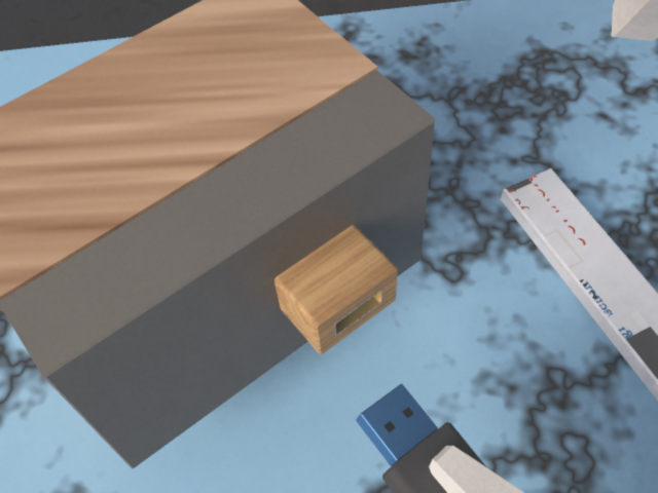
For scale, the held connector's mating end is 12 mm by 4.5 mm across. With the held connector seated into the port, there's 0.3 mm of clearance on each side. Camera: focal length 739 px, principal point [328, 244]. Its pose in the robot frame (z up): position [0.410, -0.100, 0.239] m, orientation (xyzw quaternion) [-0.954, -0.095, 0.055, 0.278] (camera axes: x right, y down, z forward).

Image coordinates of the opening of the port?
[358, 312]
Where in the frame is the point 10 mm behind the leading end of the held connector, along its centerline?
[408, 439]
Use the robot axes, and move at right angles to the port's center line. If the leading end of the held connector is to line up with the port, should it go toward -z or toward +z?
+z
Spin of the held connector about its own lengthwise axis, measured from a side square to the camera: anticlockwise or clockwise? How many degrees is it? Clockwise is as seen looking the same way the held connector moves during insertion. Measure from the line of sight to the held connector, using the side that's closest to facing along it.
25° clockwise
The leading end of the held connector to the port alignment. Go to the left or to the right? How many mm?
9.5 mm right
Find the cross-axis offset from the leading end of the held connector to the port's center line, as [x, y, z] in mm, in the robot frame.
[5.0, 6.1, 7.0]
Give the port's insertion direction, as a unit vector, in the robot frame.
[-0.77, 0.64, 0.00]
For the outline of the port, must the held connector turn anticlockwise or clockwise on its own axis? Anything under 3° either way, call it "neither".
Anticlockwise
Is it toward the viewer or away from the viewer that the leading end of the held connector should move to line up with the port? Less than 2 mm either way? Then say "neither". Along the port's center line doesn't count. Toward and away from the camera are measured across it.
Toward
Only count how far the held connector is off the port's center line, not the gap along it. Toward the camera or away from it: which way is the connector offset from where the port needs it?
Away
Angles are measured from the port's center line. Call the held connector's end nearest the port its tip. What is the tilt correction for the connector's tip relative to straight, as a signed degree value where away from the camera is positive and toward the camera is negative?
+10°
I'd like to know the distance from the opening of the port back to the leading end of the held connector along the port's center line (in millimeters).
16.1
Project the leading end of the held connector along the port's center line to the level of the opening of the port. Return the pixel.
[331, 347]
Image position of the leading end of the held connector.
[378, 401]
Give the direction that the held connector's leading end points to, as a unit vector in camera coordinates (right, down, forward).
[-0.61, -0.74, 0.30]
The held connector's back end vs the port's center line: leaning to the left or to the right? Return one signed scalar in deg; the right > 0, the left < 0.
-3
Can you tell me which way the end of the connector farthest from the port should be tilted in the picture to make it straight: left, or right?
Right
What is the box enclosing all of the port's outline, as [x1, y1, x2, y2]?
[335, 290, 381, 334]
